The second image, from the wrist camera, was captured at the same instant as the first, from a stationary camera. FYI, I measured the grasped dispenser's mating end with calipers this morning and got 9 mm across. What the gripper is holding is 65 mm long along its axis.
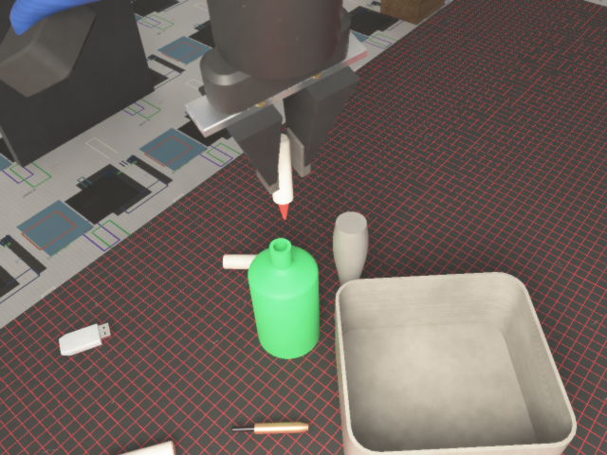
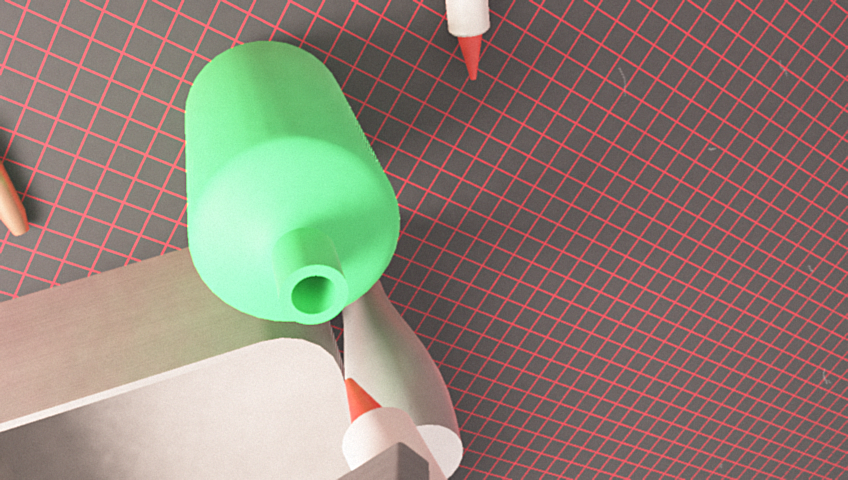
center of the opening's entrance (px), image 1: (280, 246)
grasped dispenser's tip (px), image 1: (284, 218)
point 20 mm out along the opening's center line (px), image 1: (278, 227)
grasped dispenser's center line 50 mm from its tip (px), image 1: (280, 158)
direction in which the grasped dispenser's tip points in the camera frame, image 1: [0.04, 0.77, 0.63]
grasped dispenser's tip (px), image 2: (348, 381)
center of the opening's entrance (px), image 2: (314, 295)
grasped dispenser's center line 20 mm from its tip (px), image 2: (382, 444)
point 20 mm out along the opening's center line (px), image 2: (327, 346)
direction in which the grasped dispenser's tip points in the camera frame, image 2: [-0.38, -0.44, 0.82]
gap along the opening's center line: 26.6 mm
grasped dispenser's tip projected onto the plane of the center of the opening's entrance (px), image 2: (328, 309)
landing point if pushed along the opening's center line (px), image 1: (287, 243)
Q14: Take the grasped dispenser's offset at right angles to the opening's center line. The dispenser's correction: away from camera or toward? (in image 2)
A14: Toward the camera.
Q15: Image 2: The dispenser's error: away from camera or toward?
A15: Away from the camera.
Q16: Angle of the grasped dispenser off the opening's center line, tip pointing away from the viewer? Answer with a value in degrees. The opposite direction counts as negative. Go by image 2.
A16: 0.1
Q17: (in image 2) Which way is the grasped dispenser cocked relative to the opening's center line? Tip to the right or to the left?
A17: left
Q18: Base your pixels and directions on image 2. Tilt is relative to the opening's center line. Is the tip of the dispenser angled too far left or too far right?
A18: Too far left
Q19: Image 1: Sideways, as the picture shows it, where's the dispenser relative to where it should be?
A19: Too far right
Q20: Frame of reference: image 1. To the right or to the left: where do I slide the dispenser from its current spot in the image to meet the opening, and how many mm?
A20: To the left, 5.1 mm
